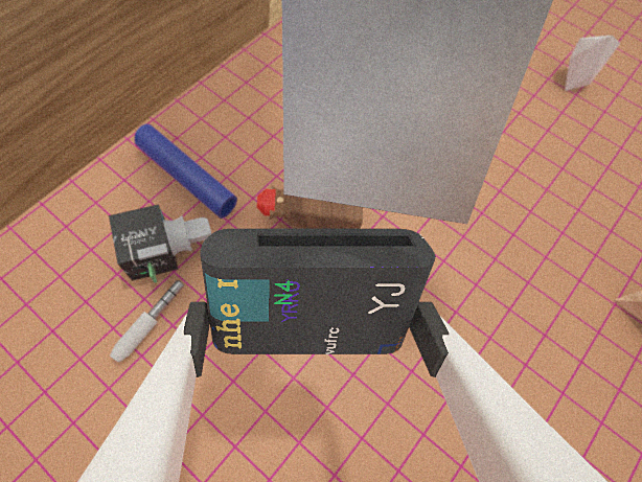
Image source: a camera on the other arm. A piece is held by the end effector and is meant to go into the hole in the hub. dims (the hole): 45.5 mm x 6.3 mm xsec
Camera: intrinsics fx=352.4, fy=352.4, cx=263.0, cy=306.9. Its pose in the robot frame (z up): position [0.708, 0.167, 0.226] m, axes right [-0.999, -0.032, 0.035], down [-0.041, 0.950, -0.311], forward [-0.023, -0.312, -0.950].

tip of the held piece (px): (369, 203)
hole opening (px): (335, 239)
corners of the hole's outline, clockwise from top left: (258, 234), (408, 234), (414, 245), (258, 245)
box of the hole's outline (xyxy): [258, 234, 414, 245]
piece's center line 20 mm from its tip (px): (384, 115)
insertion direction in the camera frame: [0.00, 0.74, 0.67]
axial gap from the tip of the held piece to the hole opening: 15.6 mm
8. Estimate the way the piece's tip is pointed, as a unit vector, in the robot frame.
[-0.10, 0.49, -0.87]
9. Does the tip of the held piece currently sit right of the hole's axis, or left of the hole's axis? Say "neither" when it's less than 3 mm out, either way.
right
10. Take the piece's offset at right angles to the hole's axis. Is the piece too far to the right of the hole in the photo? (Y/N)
Y
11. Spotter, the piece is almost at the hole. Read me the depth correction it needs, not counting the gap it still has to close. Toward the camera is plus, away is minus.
-7.3 mm
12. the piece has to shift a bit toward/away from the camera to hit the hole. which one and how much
away, 7.3 mm
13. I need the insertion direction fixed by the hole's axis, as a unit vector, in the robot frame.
[-0.05, 0.50, -0.87]
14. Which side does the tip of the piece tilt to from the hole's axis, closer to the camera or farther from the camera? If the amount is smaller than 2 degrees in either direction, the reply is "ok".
ok
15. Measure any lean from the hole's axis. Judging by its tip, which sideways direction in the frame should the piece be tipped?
Left
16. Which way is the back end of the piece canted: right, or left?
It's canted left.
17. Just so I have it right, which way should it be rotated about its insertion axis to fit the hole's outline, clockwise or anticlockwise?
Anticlockwise
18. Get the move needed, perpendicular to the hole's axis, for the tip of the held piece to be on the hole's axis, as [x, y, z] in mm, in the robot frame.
[5.3, -7.6, -4.7]
